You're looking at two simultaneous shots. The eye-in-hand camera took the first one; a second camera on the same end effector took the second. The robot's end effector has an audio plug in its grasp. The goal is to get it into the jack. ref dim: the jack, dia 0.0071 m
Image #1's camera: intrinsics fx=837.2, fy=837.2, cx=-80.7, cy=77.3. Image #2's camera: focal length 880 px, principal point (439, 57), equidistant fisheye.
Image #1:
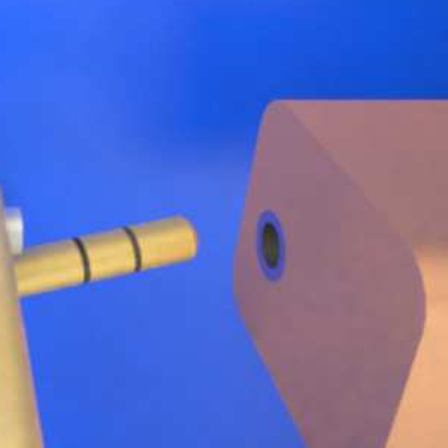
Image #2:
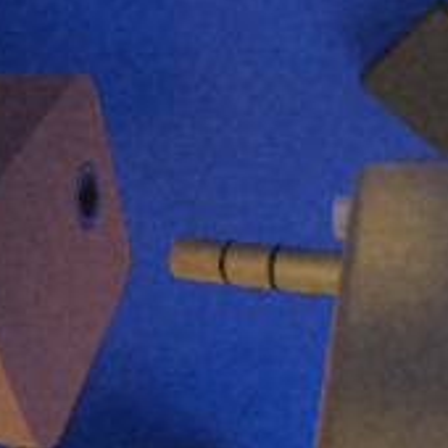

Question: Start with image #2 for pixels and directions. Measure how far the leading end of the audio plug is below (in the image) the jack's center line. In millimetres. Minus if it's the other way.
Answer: 8.3
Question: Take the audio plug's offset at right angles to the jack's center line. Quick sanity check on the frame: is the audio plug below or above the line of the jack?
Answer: Below
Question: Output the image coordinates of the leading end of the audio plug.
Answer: (175, 255)
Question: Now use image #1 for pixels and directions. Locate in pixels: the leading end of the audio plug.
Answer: (190, 236)
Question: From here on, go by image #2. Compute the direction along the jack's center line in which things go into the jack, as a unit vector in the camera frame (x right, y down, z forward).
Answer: [-1.00, 0.00, 0.00]
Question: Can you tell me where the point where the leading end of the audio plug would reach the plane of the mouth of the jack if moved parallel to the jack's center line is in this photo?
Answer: (83, 250)
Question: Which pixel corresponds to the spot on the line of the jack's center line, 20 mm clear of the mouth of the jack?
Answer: (212, 200)
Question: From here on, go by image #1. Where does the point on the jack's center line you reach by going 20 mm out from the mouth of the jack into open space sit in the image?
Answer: (139, 245)
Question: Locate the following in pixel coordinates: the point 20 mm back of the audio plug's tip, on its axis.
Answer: (58, 265)
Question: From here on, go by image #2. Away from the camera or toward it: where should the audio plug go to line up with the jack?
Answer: Away from it
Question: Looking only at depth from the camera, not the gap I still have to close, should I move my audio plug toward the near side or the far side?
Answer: Toward the far side.
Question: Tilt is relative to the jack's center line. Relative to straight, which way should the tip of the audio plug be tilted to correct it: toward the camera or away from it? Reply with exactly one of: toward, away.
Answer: toward
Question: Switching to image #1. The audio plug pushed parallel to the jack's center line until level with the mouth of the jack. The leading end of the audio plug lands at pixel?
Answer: (293, 236)
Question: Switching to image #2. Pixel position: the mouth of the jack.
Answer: (88, 196)
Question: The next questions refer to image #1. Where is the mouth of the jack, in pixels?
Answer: (270, 245)
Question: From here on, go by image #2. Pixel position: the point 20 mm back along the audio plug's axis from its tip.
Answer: (299, 268)
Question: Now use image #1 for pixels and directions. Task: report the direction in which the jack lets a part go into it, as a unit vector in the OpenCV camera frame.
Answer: [1.00, 0.00, 0.00]
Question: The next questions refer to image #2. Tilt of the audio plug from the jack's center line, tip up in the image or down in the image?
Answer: up
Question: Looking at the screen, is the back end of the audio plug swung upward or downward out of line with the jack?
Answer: downward
